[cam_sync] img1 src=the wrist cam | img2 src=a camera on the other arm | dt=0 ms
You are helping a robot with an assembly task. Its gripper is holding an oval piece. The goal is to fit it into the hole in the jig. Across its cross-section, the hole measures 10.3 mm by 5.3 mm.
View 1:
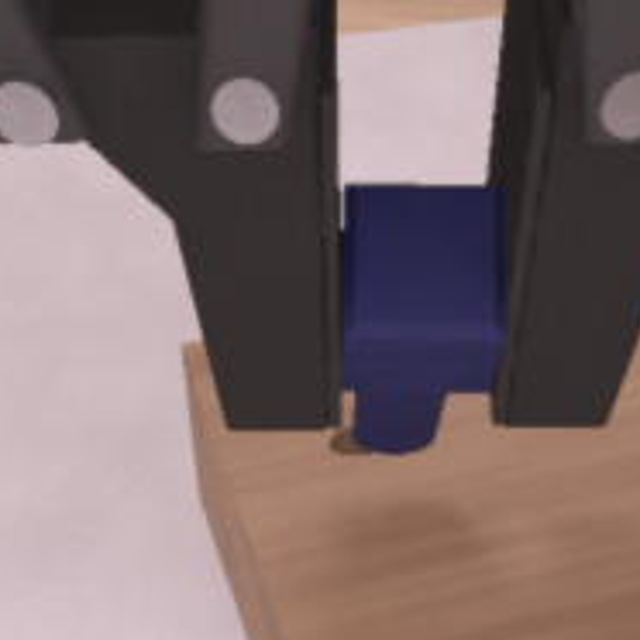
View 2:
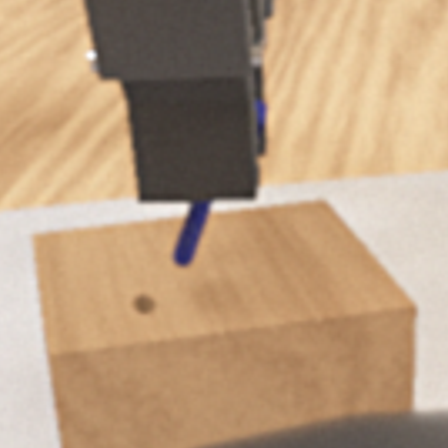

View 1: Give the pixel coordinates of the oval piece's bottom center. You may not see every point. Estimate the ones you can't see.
(393, 436)
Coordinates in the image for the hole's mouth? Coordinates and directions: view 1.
(367, 438)
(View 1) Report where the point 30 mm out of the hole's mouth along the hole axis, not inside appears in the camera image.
(381, 228)
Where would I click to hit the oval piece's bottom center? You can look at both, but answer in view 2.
(182, 258)
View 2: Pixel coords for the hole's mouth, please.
(143, 304)
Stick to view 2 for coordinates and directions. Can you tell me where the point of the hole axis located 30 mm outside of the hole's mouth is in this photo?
(133, 174)
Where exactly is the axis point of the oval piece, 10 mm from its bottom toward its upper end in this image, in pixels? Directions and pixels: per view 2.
(196, 218)
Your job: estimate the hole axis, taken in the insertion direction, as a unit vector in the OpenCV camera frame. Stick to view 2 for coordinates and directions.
[0.06, 0.91, 0.42]
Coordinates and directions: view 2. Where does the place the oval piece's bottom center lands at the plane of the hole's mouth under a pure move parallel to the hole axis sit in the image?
(184, 299)
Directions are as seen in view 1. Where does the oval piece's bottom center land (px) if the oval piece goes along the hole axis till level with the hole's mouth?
(388, 493)
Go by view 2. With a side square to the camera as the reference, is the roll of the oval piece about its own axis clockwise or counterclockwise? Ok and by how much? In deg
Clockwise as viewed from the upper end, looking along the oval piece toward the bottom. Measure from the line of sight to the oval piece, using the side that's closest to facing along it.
Hard to tell from this view: somewhere between 11 degrees clockwise and 24 degrees counterclockwise. A closer look or another angle would help.
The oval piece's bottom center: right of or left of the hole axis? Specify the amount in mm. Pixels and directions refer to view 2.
9 mm right
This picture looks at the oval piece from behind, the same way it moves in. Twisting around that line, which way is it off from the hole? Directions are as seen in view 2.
Clockwise.
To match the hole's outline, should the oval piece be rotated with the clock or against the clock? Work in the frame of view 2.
against
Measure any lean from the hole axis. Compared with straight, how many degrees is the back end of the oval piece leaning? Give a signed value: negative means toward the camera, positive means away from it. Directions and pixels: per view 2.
-4°
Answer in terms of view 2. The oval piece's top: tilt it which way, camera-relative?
Away from the camera.
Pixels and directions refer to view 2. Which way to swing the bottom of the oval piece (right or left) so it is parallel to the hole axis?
Right
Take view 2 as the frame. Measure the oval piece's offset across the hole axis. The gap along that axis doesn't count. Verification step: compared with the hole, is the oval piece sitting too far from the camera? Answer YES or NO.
YES
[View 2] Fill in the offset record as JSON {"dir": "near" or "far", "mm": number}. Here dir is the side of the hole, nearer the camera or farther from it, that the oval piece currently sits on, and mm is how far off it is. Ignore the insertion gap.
{"dir": "far", "mm": 1}
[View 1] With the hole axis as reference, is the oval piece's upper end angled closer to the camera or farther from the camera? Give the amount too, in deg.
21 degrees closer
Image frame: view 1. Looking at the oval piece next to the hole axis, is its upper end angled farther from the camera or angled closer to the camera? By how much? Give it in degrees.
21 degrees closer
